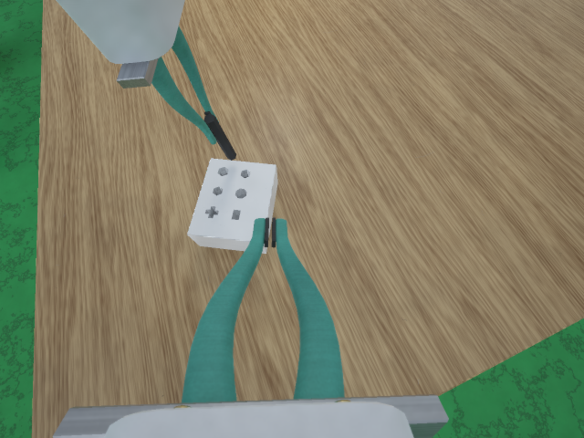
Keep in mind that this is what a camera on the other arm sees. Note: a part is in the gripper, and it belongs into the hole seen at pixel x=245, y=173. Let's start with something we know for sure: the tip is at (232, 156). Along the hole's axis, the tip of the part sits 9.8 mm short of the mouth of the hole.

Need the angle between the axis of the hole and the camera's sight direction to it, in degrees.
36°

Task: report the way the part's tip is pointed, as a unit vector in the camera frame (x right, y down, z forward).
[0.12, 0.33, 0.94]

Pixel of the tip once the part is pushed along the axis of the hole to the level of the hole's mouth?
(233, 161)

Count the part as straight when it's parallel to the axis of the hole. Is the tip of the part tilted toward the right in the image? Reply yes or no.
yes

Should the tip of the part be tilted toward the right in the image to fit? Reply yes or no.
no

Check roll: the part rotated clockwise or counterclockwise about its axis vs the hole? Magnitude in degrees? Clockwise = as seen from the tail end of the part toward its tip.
Hard to tell from this view: somewhere between 13° clockwise and 16° counterclockwise. A closer look or another angle would help.

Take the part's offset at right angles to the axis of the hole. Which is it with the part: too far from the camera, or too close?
Too far from the camera, 21.1 mm.

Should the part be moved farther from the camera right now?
No

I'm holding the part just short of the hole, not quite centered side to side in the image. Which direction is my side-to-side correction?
Rightward.

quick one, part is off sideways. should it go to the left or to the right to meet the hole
to the right

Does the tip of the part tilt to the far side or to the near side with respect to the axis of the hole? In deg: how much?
Far side, 2°
